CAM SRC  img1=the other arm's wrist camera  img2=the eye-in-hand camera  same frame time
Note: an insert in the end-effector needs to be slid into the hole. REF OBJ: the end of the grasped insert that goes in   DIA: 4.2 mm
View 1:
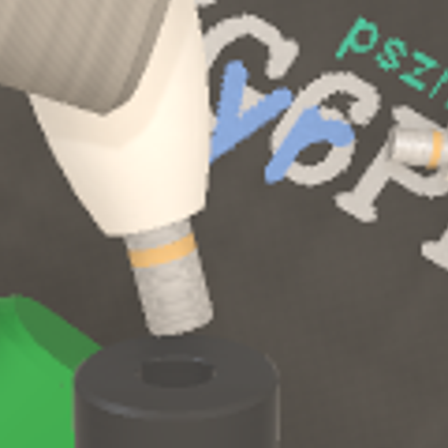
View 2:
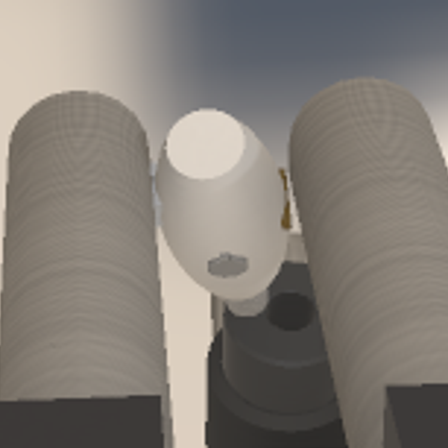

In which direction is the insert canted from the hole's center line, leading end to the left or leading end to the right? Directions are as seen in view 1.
Right
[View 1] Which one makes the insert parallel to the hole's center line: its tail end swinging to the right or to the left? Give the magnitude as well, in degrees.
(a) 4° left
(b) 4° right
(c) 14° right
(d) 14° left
c
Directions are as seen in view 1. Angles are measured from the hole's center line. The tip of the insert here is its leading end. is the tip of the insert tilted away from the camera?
no
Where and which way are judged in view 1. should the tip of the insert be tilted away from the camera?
yes
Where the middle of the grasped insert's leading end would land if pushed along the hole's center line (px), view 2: (246, 306)
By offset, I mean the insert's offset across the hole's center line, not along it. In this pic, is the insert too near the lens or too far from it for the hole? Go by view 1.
Too far
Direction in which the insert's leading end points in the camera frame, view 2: [0.21, 0.42, 0.88]
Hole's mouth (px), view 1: (176, 371)
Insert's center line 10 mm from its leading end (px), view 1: (142, 173)
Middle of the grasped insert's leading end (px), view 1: (181, 324)
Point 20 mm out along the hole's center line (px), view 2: (300, 175)
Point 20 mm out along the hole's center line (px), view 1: (175, 55)
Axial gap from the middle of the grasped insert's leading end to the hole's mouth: 1 mm
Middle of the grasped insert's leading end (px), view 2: (247, 297)
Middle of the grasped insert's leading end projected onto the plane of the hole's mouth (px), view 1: (181, 345)
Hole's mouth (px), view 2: (290, 310)
